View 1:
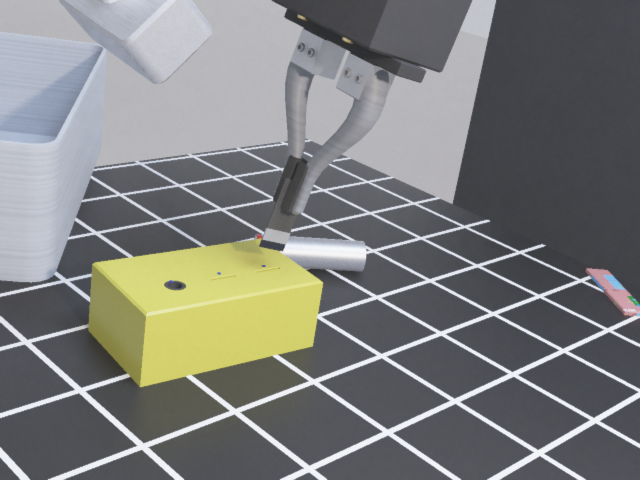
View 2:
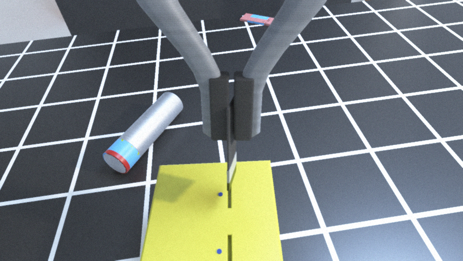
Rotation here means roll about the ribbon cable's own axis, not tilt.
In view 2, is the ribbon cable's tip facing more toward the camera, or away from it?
away
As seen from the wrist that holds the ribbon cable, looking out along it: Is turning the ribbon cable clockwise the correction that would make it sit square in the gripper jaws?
no
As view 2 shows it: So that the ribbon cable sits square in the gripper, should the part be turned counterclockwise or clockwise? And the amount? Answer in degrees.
counterclockwise, 13 degrees
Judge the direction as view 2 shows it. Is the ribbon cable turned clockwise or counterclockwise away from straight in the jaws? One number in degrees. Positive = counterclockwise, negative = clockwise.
-13
